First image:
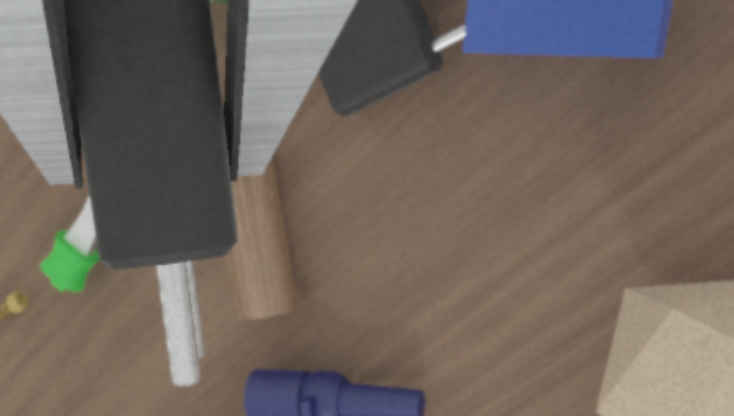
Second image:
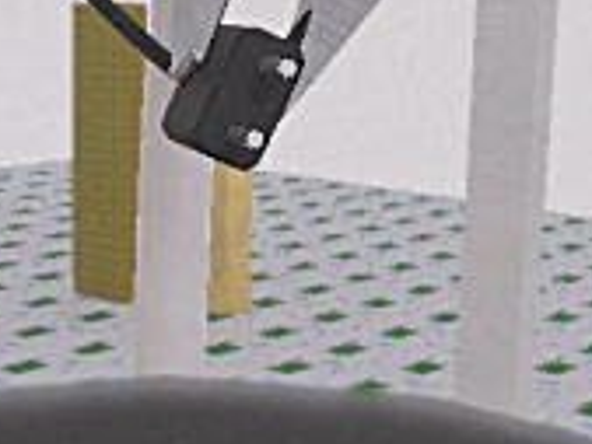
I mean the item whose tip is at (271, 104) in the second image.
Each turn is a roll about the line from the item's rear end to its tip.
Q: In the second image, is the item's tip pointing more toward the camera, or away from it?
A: Toward

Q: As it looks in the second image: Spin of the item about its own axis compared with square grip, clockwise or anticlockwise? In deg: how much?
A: Anticlockwise, 4.7°
